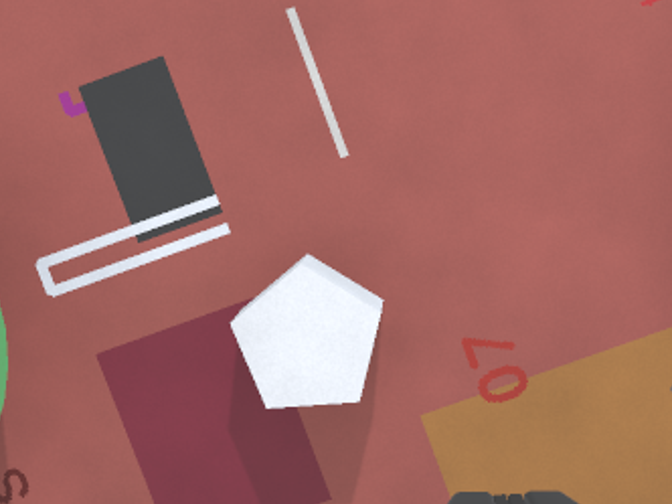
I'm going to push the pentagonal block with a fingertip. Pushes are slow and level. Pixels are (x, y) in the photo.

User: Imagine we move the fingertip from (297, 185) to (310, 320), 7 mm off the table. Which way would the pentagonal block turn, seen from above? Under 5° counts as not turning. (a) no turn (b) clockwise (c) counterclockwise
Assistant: a
